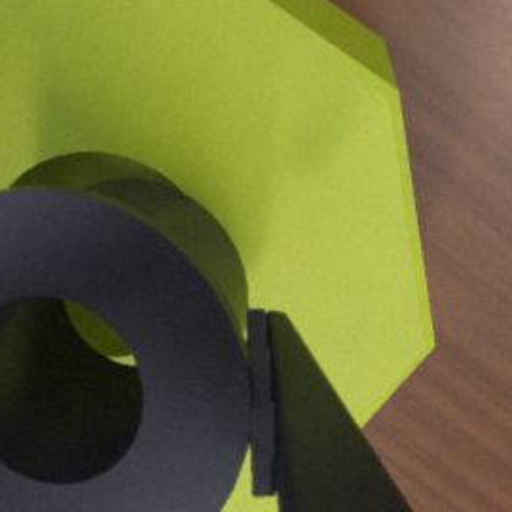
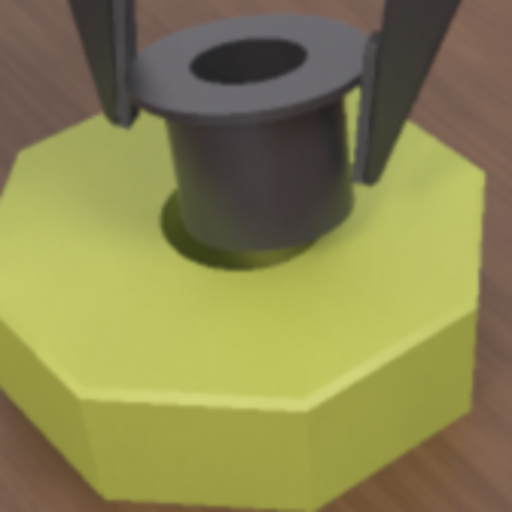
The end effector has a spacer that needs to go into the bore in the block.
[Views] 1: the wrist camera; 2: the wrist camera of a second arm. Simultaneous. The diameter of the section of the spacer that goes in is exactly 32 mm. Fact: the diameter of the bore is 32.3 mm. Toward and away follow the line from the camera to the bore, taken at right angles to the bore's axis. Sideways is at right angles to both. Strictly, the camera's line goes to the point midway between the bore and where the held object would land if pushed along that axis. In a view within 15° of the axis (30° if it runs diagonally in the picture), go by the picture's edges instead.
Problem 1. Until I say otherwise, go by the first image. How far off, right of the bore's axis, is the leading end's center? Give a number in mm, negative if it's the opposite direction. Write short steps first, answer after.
Leading end at [133, 292], bore at [98, 258]
Gap along the axis ≈ 4.6 mm
Pushed straight in, it lands at [140, 275]
Its miss has a component of 45.1 px right
Scale that way ≈ 7.1 px/mm
Offset = 45.1 / 7.1 = 6.4 mm
=> 6.4
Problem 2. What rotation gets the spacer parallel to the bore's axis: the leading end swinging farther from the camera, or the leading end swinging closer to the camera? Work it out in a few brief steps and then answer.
Leading end at [133, 292]
20 mm back along its center line: [78, 356]
If it were straight, that would be at [99, 385]
The difference has a component of 16.5 px closer to the camera
At about 7.44 px/mm, that's 16.5 / 7.44 = 2.2 mm
Its tail end leans asin(2.2 / 20) = 6° that way, so its leading end points farther from the camera
=> Closer
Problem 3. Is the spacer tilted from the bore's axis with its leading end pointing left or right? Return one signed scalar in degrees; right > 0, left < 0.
10
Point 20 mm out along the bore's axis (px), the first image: [58, 340]
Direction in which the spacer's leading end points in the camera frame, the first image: [0.19, -0.10, 0.98]
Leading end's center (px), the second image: [268, 208]
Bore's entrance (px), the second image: [245, 214]
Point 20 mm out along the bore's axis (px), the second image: [236, 125]
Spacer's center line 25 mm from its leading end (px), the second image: [250, 78]
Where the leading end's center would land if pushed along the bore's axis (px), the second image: [270, 227]
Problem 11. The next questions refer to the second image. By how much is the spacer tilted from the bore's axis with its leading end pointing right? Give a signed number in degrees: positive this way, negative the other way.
3
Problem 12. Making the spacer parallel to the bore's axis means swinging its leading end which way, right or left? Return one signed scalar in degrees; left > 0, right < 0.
3
